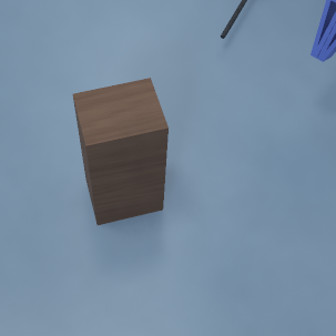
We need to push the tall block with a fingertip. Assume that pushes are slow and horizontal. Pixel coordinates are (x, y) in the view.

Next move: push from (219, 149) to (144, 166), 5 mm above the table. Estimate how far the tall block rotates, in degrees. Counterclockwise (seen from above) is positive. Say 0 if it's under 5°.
14
